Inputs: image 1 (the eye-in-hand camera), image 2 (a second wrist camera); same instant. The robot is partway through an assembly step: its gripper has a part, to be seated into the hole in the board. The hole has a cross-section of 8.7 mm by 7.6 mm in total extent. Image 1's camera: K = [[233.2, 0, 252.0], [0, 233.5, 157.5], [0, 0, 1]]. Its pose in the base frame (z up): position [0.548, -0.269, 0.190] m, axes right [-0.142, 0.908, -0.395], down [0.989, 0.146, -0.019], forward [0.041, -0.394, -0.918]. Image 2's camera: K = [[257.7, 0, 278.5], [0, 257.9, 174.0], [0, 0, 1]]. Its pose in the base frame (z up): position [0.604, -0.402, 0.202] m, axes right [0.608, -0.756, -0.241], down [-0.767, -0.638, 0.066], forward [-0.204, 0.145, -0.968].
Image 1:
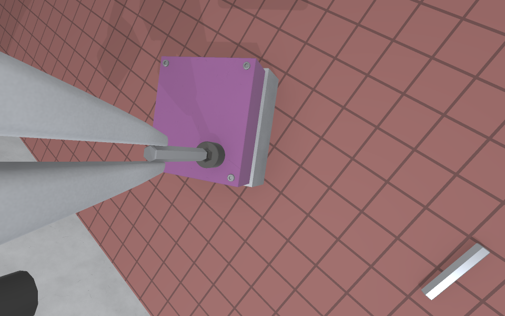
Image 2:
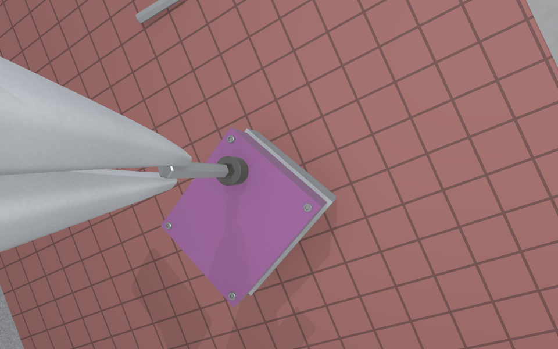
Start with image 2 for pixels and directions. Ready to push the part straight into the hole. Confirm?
Yes. It's lined up and straight, so slide it straight in.
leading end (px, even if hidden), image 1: (202, 154)
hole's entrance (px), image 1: (206, 154)
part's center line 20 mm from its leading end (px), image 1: (183, 154)
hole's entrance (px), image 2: (227, 170)
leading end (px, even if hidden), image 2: (223, 170)
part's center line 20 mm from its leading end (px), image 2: (202, 170)
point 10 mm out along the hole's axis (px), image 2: (218, 170)
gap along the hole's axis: 4.9 mm
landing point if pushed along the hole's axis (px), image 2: (227, 170)
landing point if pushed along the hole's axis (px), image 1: (206, 154)
